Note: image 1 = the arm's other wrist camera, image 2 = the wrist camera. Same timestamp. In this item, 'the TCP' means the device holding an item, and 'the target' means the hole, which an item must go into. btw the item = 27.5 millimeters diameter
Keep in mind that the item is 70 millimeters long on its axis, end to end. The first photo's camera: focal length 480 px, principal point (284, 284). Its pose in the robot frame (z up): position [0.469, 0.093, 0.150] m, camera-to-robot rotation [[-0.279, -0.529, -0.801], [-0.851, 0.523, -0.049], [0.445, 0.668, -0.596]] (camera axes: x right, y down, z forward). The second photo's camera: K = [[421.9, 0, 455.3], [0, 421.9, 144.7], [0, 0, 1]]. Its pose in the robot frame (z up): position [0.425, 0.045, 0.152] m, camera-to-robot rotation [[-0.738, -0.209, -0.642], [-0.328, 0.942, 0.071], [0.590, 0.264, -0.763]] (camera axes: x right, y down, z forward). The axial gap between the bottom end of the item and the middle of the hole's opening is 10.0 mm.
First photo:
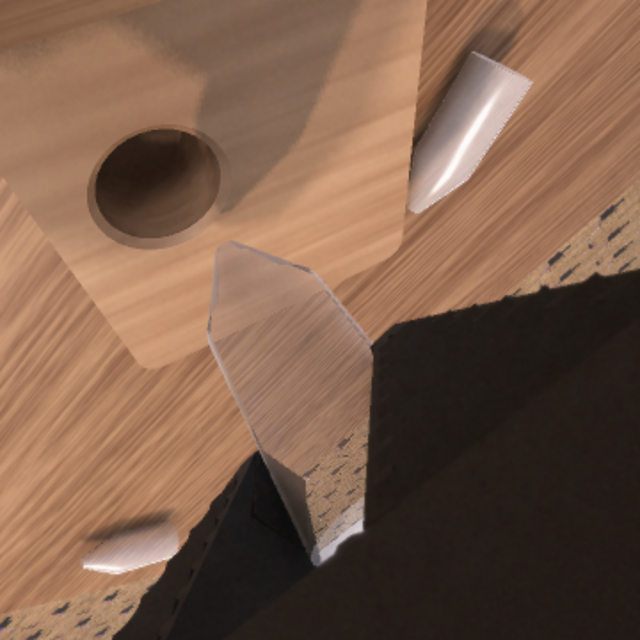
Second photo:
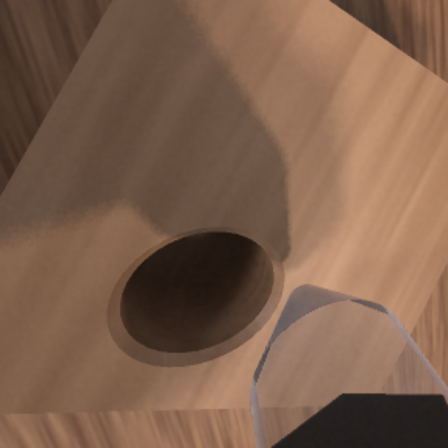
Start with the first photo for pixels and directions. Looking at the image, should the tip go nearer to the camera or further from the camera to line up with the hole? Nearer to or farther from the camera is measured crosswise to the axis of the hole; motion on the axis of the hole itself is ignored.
nearer
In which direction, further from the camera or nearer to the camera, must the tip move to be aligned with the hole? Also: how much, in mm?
17.0 mm nearer
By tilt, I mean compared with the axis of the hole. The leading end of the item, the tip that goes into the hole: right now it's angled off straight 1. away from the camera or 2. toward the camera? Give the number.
1
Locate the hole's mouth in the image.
(163, 192)
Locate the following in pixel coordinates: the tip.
(228, 252)
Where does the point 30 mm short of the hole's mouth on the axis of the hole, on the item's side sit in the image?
(209, 279)
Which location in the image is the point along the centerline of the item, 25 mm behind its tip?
(269, 318)
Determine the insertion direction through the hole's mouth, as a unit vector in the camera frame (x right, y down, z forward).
[-0.44, -0.67, 0.60]
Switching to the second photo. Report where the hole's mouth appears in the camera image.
(205, 297)
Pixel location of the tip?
(303, 298)
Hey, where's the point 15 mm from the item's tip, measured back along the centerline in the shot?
(320, 338)
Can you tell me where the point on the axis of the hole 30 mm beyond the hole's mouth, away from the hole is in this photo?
(230, 395)
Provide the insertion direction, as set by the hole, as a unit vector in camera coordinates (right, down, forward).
[-0.59, -0.26, 0.76]
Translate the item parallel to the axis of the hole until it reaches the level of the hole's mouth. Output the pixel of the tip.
(290, 276)
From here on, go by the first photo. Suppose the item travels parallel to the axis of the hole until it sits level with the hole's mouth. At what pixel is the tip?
(213, 227)
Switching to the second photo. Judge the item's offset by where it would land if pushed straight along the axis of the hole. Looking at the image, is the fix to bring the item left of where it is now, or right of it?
The fix is to bring it left.
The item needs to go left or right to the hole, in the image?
Left
